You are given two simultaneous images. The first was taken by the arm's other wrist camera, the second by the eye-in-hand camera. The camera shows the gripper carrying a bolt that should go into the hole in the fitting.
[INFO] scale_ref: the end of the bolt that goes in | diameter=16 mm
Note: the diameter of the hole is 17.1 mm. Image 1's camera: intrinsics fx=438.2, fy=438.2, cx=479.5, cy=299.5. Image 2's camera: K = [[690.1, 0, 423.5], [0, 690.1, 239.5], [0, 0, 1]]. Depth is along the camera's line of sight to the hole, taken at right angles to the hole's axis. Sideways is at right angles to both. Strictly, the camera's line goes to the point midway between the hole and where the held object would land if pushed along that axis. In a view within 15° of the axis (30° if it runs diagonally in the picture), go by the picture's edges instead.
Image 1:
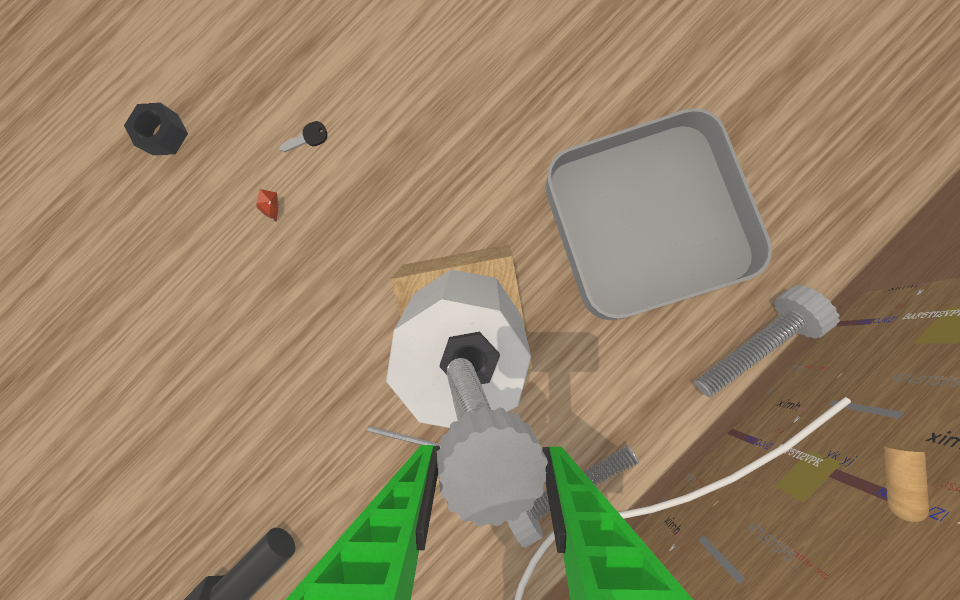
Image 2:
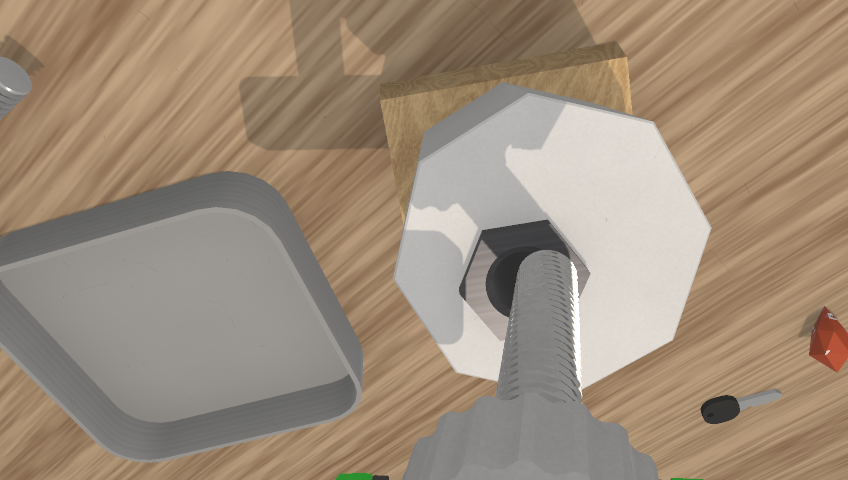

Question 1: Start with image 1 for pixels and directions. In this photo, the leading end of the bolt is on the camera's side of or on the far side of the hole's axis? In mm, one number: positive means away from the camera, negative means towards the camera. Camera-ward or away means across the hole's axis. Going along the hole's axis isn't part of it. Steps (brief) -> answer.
Image 1: tip at [460, 370], hole at [469, 361]
Image 2: tip at [547, 276], hole at [524, 283]
Let g be the gap along the axis, d the offset away from image 1's camera, and s the offset to the right in image 1
s ≈ -4.8 mm
In image 1 it looks 5.3 mm out along the axis: 0.43 g + 0.9 d + 0.02 s = 5.3
In image 2 it looks 0.2 mm out along the axis: 0.34 g - 0.83 d - 0.45 s = 0.2
Solving: g = 4.1 mm, d = 4.0 mm
Answer: 4.0

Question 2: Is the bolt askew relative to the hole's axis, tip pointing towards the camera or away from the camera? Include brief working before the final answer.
Tip at [460, 370]
50 mm back along its center line: [472, 409]
If it were straight, that would be at [454, 419]
The difference has a component of 10.1 px towards the camera
At about 1.91 px/mm, that's 10.1 / 1.91 = 5.3 mm
Its back end leans asin(5.3 / 50) = 6° that way, so its tip points away from the camera
Answer: Away

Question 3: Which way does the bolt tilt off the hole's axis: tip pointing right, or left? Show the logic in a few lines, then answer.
Tip at [460, 370]
50 mm back along its center line: [472, 409]
If it were straight, that would be at [454, 419]
The difference has a component of 17.4 px right
At about 2.17 px/mm, that's 17.4 / 2.17 = 8.0 mm
Its back end leans asin(8.0 / 50) = 9° that way, so its tip points left
Answer: Left
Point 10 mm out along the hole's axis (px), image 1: [468, 369]
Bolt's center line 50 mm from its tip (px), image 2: [540, 374]
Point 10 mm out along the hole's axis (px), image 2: [529, 296]
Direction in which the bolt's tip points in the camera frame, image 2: [0.19, -0.34, 0.92]
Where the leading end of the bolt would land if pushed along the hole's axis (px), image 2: [544, 271]
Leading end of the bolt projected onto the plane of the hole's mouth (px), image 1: [460, 367]

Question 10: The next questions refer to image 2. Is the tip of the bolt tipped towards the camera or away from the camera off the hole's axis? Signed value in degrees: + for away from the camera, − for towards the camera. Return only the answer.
0
